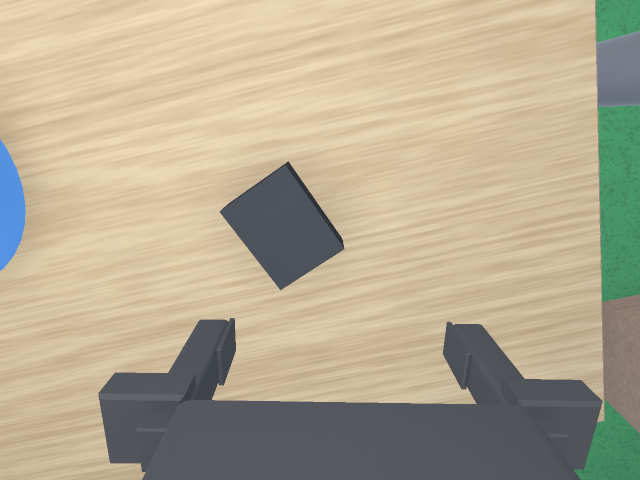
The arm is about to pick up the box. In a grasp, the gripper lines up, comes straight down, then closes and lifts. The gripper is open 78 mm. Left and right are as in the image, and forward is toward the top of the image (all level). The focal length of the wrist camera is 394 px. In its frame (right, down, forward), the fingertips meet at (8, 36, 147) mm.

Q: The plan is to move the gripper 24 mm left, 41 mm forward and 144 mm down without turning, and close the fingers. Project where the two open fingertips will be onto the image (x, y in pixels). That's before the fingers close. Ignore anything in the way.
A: (238, 172) and (350, 175)

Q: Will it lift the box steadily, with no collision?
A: No.

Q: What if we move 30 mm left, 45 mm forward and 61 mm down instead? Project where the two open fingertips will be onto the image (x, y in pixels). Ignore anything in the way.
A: (192, 187) and (352, 191)

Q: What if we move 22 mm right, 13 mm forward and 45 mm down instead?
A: (300, 260) and (465, 264)
